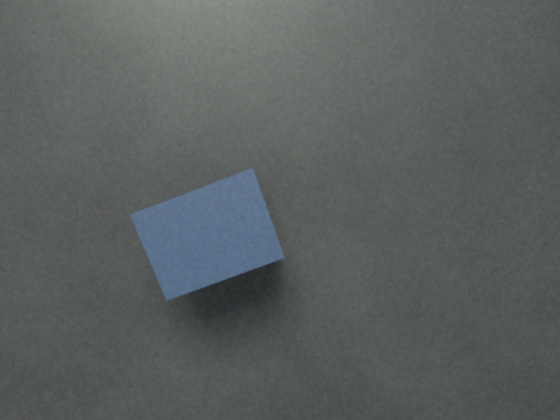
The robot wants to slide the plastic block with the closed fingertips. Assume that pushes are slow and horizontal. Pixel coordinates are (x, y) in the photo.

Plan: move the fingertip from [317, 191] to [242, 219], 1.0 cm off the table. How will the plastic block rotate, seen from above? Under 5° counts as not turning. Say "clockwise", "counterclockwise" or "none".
none
